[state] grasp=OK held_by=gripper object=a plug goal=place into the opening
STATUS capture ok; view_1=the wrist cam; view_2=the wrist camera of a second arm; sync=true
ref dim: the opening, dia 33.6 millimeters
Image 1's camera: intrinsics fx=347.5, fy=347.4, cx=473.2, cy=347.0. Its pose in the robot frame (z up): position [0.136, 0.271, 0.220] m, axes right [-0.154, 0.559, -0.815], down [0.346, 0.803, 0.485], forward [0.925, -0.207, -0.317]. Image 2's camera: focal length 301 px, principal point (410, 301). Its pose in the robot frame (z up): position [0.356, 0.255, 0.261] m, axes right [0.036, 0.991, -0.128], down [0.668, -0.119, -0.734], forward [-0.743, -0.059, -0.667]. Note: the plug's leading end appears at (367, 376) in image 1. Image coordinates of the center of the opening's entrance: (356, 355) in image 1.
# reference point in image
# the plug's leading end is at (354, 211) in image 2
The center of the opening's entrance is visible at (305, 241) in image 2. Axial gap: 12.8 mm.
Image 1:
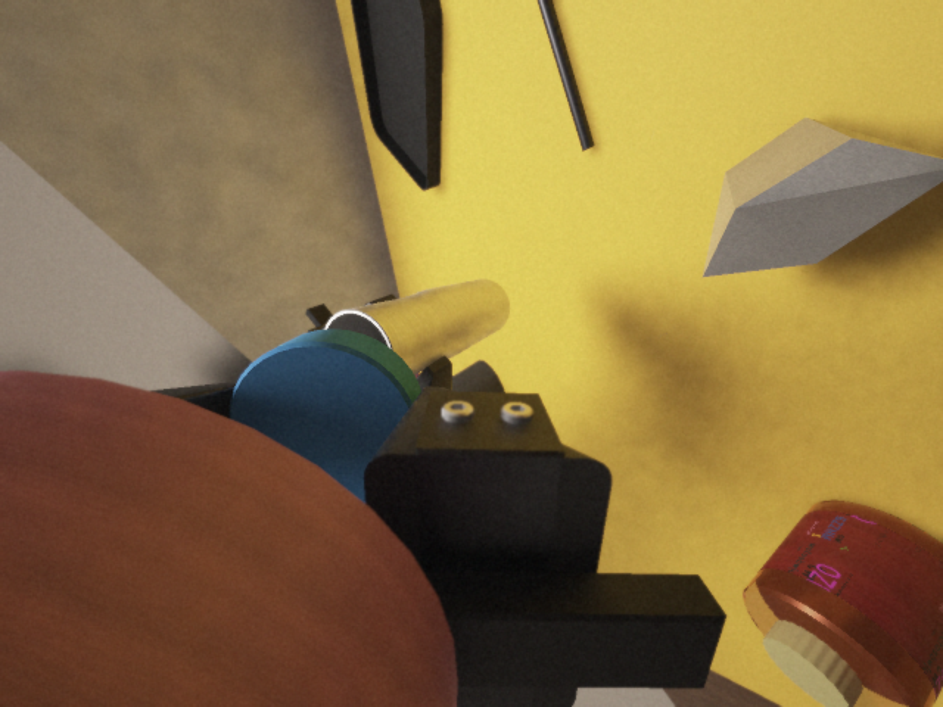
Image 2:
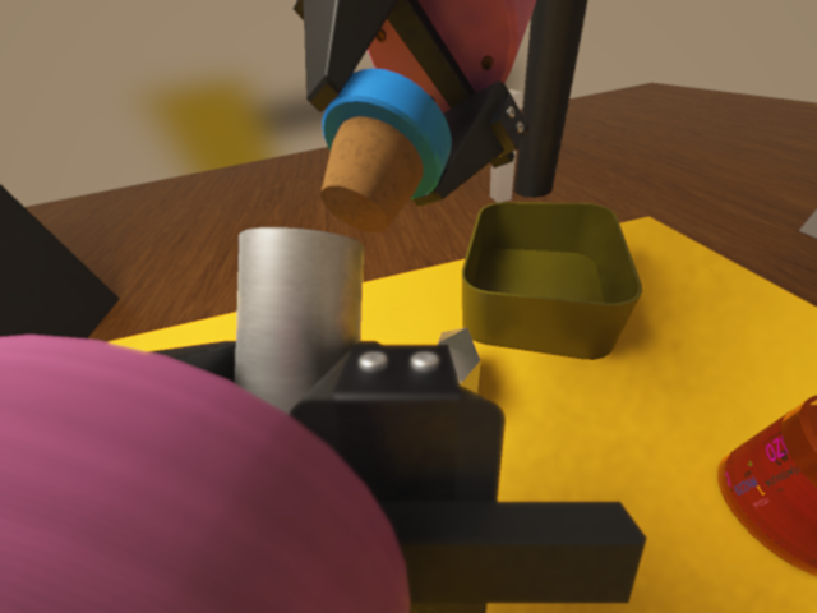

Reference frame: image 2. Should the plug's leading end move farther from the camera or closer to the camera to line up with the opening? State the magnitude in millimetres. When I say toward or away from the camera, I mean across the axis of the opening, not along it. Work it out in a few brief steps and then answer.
Image 2: leading end at (354, 211), opening at (305, 241)
Image 1: leading end at (367, 376), opening at (356, 355)
Let g be the gap along the axis, d the offset away from image 2's camera, and s the offset to the right in image 2
s ≈ 15.3 mm
In image 2 it looks 11.8 mm out along the axis: 0.99 g - 0.17 d + 0.01 s = 11.8
In image 1 it looks 8.4 mm across the axis (down is positive): -0.63 d + 0.77 s = 8.4
Solving: g = 12.7 mm, d = 5.4 mm
Final answer: 5.4 mm closer
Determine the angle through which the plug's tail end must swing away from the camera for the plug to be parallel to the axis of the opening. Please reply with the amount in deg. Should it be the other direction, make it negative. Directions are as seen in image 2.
-11
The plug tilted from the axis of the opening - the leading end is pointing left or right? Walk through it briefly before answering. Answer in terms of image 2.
Leading end at (354, 211)
30 mm back along its center line: (386, 145)
If it were straight, that would be at (357, 124)
The difference has a component of 31.6 px right
At about 2.81 px/mm, that's 31.6 / 2.81 = 11.2 mm
Its tail end leans asin(11.2 / 30) = 22° that way, so its leading end points left
Final answer: Left
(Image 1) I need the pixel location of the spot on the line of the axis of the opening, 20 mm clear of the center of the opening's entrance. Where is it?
(315, 370)
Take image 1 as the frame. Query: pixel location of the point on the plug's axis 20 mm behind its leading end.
(347, 402)
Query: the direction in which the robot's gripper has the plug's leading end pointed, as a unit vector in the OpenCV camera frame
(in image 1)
[-0.01, -0.28, 0.96]
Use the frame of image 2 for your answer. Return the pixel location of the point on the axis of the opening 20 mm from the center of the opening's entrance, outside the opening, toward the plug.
(308, 178)
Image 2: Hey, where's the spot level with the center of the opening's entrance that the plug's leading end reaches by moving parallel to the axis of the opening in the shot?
(353, 248)
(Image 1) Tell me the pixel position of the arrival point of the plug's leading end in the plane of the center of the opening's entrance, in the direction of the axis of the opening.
(390, 366)
